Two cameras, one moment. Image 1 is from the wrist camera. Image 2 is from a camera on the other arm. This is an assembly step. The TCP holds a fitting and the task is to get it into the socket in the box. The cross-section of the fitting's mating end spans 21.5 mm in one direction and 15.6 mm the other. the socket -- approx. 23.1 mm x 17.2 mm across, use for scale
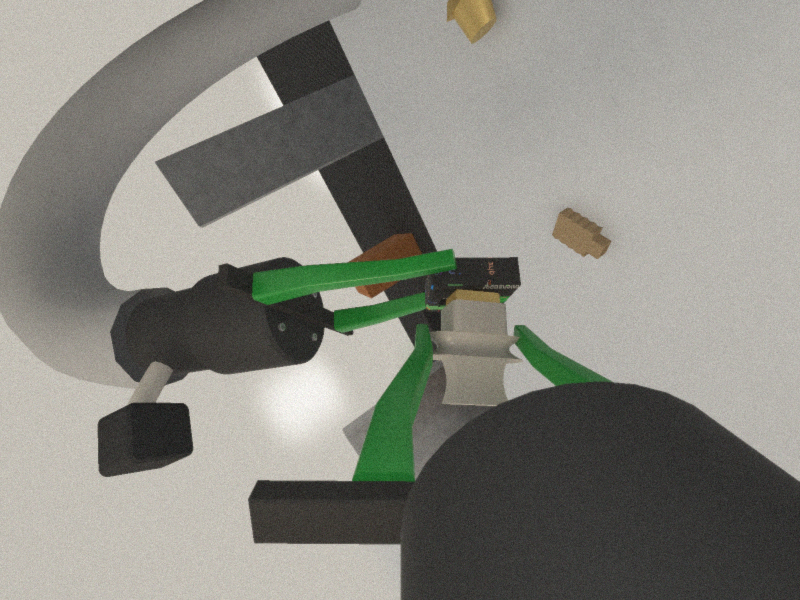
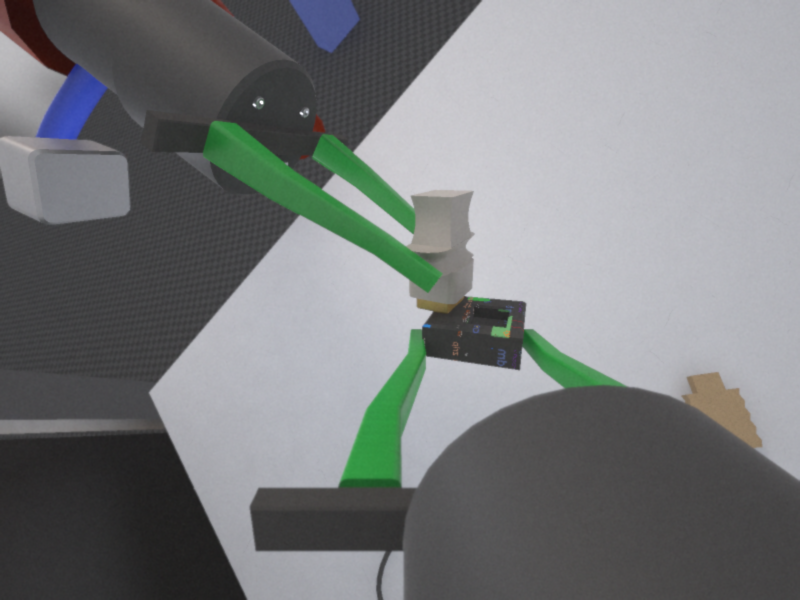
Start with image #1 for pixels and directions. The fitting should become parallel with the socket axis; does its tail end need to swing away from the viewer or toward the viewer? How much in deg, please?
0 degrees
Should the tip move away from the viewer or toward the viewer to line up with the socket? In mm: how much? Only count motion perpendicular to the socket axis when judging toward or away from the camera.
away, 22.2 mm
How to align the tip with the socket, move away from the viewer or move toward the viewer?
away
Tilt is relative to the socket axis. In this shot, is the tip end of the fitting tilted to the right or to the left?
It's tilted to the right.
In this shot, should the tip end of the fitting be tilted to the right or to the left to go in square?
It should be tilted to the left.
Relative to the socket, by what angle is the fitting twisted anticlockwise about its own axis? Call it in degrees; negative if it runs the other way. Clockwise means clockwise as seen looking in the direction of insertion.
-10
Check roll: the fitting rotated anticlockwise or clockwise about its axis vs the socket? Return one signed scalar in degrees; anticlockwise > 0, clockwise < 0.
-10
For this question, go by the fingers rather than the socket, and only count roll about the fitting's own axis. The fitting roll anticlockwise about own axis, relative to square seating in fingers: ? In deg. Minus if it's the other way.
-10
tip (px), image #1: (471, 295)
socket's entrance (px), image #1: (460, 304)
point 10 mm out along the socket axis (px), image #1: (461, 321)
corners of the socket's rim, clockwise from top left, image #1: (441, 299), (484, 299), (477, 308), (437, 308)
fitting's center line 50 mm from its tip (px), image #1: (474, 401)
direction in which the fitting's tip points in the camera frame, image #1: [0.04, -0.96, 0.29]
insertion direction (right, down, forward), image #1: [-0.01, -0.95, 0.31]
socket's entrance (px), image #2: (489, 315)
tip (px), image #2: (441, 303)
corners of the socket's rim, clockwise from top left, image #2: (474, 305), (510, 308), (506, 327), (465, 322)
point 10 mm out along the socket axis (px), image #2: (490, 294)
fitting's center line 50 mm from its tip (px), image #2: (443, 196)
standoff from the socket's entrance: 2.8 mm
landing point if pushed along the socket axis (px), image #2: (441, 308)
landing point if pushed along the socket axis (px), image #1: (471, 290)
